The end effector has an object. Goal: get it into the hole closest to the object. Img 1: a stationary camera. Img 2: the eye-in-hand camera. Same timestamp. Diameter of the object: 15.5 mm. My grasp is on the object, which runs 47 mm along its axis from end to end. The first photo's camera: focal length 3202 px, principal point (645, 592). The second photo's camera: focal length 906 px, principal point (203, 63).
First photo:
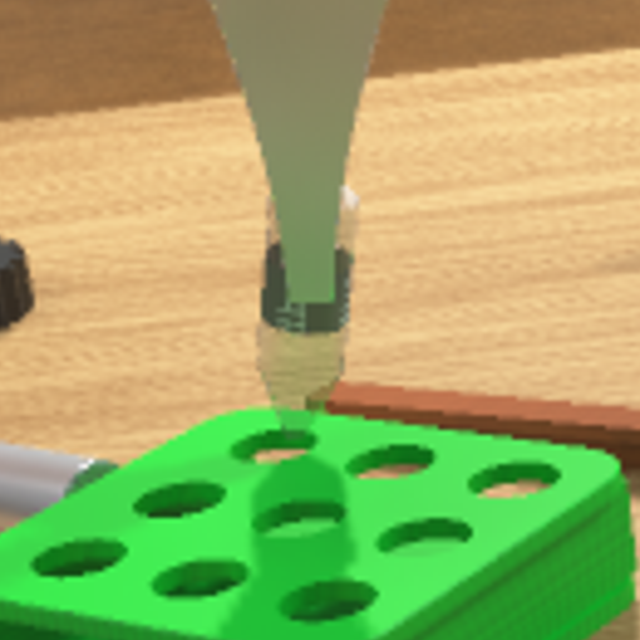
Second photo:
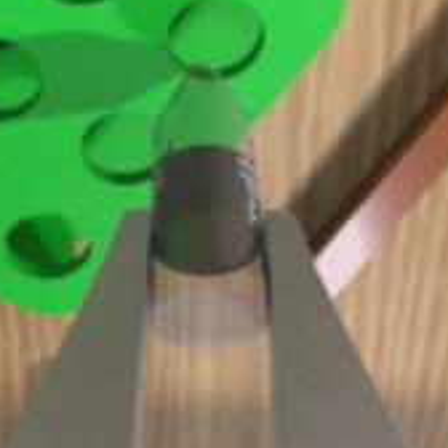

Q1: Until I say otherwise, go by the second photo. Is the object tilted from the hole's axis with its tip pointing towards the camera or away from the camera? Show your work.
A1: Tip at (201, 69)
30 mm back along its center line: (206, 215)
If it were straight, that would be at (225, 180)
The difference has a component of 33.5 px away from the camera
At about 5.53 px/mm, that's 33.5 / 5.53 = 6.1 mm
Its back end leans asin(6.1 / 30) = 12° that way, so its tip points towards the camera
=> towards

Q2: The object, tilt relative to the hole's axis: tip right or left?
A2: right

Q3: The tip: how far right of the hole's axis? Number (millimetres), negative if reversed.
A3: -3.5

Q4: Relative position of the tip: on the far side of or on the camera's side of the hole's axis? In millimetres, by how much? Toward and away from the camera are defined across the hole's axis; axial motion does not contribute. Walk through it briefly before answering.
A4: The second photo: tip at (201, 69), hole at (216, 38)
The first photo: tip at (294, 435), hole at (273, 445)
Let g be the gap along the axis, d the offset away from the second photo's camera, and s the offset to the right in the second photo
s ≈ -3.5 mm
In the second photo it looks 4.3 mm out along the axis: 0.5 g + 0.87 d + 0.02 s = 4.3
In the first photo it looks 1.3 mm out along the axis: 0.94 g + 0.04 d + 0.34 s = 1.3
Solving: g = 2.5 mm, d = 3.6 mm
=> far side, 3.6 mm
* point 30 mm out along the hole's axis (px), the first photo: (247, 289)
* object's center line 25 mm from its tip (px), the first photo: (305, 308)
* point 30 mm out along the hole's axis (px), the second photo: (243, 143)
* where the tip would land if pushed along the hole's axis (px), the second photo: (200, 61)
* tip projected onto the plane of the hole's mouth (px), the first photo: (296, 447)

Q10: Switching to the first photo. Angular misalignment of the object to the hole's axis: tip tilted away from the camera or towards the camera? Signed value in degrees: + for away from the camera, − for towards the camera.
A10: 6

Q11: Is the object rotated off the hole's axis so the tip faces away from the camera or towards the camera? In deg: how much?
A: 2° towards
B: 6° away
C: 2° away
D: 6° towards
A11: B
